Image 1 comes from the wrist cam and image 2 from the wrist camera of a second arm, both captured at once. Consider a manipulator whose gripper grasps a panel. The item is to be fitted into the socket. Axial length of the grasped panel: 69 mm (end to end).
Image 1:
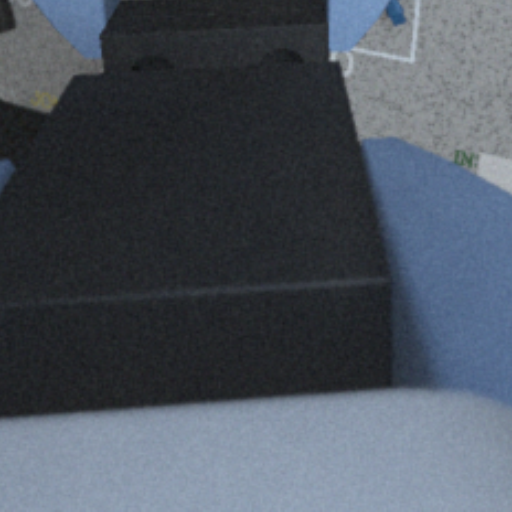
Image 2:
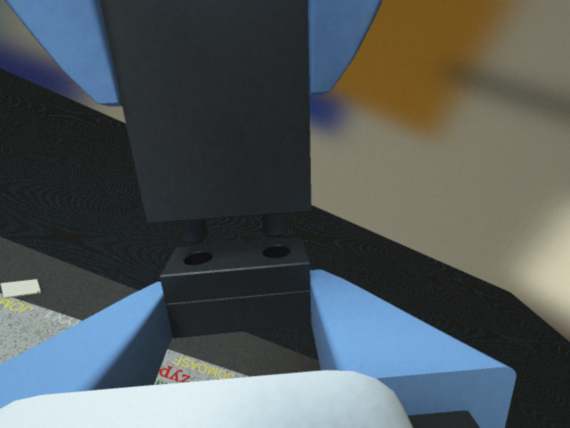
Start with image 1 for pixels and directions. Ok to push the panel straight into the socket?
Yes. It's lined up and straight, so guide it straight in.
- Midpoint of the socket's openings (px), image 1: [218, 75]
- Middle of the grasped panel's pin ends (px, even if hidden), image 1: [214, 88]
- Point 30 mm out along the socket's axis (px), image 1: [207, 147]
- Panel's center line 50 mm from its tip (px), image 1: [188, 249]
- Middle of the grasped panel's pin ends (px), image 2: [235, 234]
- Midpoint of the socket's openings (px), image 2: [237, 254]
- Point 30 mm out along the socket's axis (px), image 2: [227, 166]
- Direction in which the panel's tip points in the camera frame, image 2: [0.05, 0.94, 0.34]
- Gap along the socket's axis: 7 mm
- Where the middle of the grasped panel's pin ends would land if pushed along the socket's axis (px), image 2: [238, 254]
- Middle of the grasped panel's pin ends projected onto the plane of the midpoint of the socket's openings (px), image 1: [217, 73]

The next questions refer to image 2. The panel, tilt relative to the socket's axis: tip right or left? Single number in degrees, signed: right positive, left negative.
0
